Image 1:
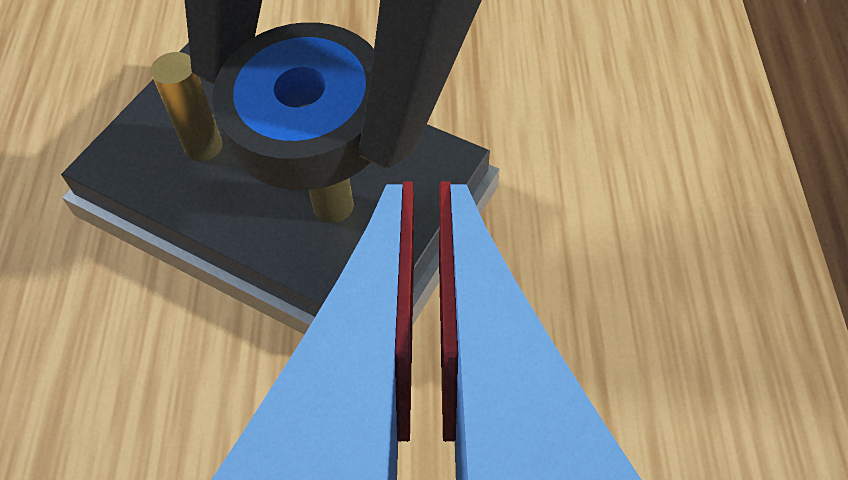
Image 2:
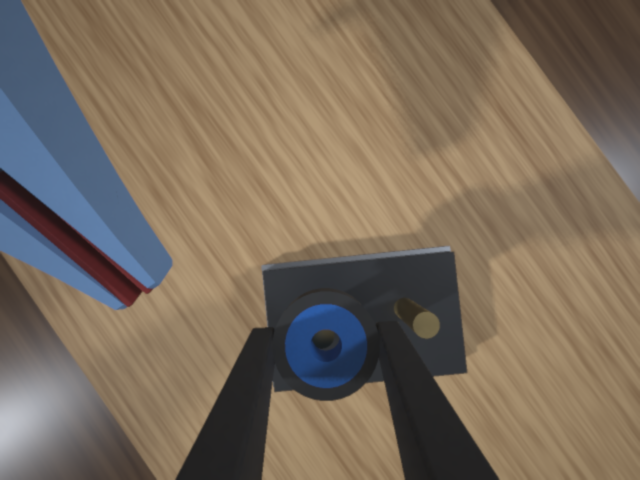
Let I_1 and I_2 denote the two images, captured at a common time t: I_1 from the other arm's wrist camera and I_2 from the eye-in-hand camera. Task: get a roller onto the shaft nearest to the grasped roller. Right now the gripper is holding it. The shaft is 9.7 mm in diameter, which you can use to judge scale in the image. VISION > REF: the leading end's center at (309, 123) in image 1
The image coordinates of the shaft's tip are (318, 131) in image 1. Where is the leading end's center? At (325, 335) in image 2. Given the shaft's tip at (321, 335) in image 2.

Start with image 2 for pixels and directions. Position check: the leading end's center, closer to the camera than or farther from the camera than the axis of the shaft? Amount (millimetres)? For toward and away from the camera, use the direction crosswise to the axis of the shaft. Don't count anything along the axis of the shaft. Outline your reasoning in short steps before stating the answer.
Image 2: leading end at (325, 335), shaft at (321, 335)
Image 1: leading end at (309, 123), shaft at (318, 131)
Let g be the gap along the axis, d the offset away from image 2's camera, and s the offset to the right in image 2
s ≈ 1.5 mm
In image 2 it looks 0.1 mm out along the axis: 0.3 g + 0.95 d - 0.02 s = 0.1
In image 1 it looks 2.0 mm out along the axis: 0.65 g + 0.53 d + 0.55 s = 2.0
Solving: g = 2.3 mm, d = -0.6 mm
So: 0.6 mm closer

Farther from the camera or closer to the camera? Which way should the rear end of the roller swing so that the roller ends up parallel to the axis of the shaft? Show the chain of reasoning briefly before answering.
Leading end at (325, 335)
10 mm back along its center line: (325, 344)
If it were straight, that would be at (325, 345)
The difference has a component of 1.6 px closer to the camera
At about 3.12 px/mm, that's 1.6 / 3.12 = 0.5 mm
Its rear end leans asin(0.5 / 10) = 3° that way, so its leading end points farther from the camera
So: Farther
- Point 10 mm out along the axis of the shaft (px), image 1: (312, 99)
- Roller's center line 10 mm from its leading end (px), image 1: (300, 92)
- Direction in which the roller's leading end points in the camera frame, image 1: [0.05, 0.49, 0.87]
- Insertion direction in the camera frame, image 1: [0.01, 0.53, 0.85]
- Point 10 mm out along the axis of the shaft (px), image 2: (321, 345)
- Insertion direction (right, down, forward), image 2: [0.01, 0.02, 1.00]
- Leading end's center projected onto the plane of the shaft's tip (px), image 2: (325, 333)
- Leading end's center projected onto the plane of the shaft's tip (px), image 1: (311, 130)
